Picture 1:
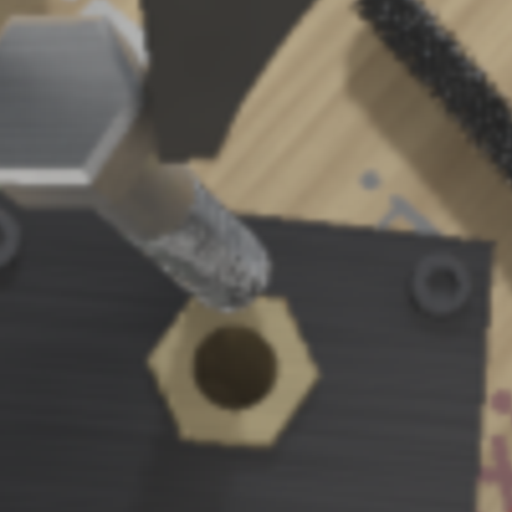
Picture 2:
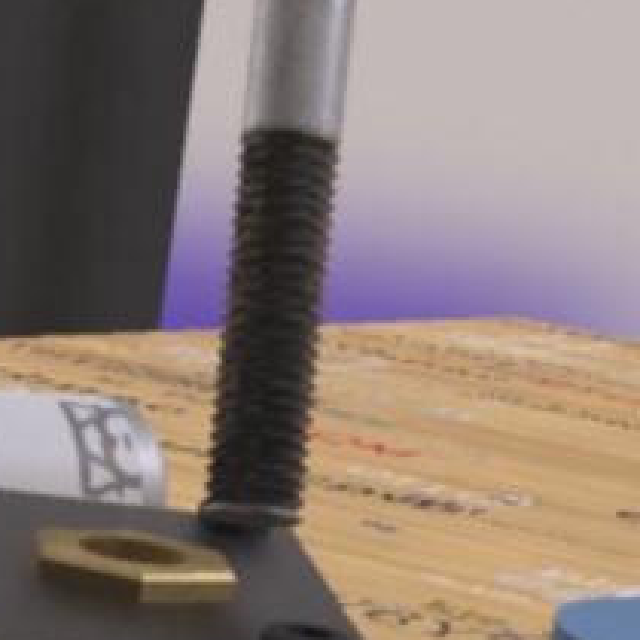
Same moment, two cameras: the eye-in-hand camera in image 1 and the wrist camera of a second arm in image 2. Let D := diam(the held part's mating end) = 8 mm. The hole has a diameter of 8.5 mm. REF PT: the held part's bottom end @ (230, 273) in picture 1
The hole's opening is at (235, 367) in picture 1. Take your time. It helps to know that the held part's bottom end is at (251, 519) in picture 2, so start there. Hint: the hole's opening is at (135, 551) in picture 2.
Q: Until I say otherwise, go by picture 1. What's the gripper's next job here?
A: Tilt the held part's tail end 19 degrees right, pivoting on its tip. Move the held part 0.7 mm right and 8.7 mm down in the image. Then slide it straight in.
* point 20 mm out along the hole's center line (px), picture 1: (259, 332)
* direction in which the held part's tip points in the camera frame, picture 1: [0.27, 0.03, 0.96]
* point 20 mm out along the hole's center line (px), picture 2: (172, 285)
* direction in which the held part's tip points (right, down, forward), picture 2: [-0.10, 0.99, -0.11]
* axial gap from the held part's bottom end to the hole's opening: 3.2 mm
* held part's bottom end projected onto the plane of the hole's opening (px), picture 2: (245, 560)
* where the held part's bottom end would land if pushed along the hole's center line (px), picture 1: (227, 279)
